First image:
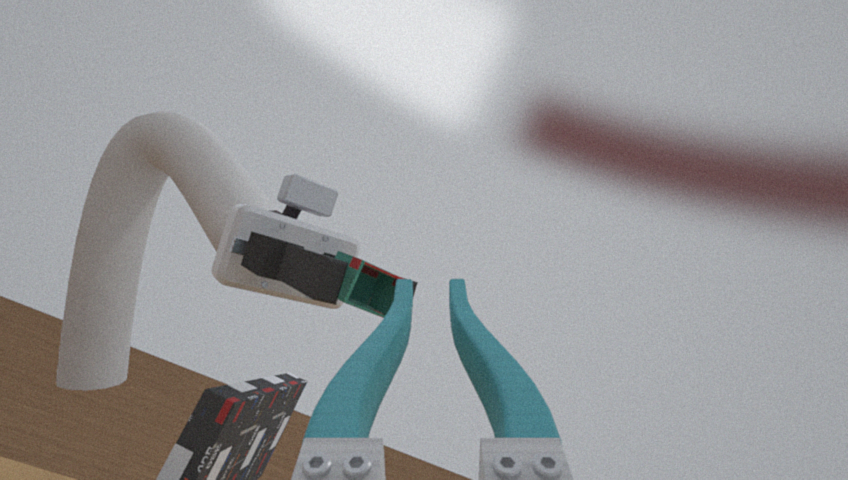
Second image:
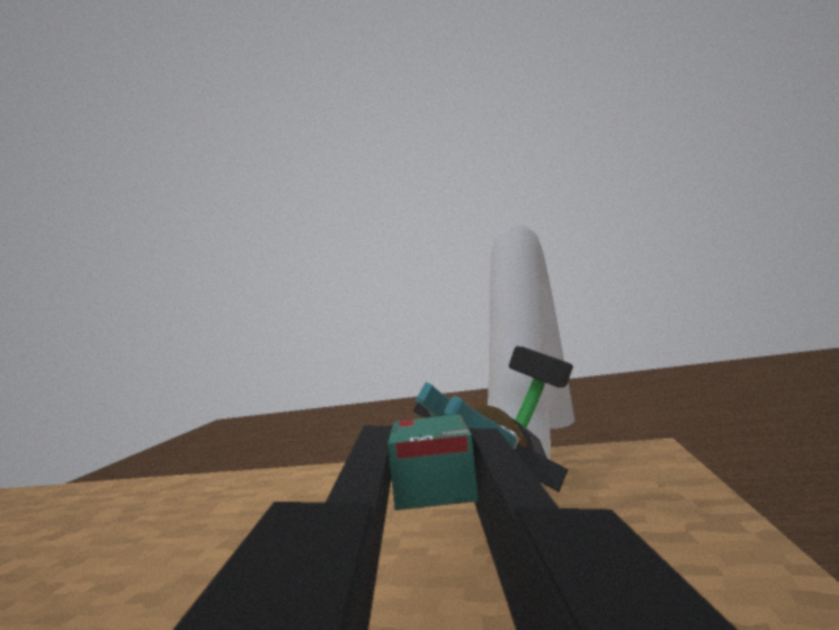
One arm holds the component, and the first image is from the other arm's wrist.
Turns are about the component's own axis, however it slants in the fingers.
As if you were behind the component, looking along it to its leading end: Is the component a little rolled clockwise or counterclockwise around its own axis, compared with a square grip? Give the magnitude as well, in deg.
Counterclockwise, 7 degrees
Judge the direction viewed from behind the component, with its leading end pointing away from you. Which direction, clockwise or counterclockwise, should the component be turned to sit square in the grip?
Clockwise
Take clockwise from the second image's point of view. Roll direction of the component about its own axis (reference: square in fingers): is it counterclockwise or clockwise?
Counterclockwise
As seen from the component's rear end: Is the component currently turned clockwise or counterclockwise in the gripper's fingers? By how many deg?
Counterclockwise, 7 degrees
